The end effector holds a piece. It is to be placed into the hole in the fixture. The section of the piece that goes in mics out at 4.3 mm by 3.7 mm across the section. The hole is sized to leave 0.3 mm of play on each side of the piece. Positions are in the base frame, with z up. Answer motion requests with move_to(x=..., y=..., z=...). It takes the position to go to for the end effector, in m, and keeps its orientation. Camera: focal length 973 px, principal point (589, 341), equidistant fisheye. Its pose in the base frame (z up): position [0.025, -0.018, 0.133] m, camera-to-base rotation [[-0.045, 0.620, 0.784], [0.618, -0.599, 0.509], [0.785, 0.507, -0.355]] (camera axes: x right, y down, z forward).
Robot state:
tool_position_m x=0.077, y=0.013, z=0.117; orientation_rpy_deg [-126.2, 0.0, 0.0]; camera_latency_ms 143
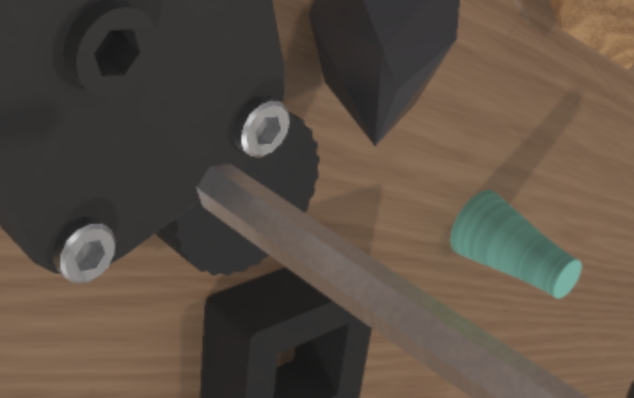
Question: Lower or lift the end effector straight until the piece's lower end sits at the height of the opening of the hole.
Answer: move_to(x=0.077, y=0.013, z=0.102)
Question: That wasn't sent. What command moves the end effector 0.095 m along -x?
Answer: move_to(x=-0.018, y=0.013, z=0.117)
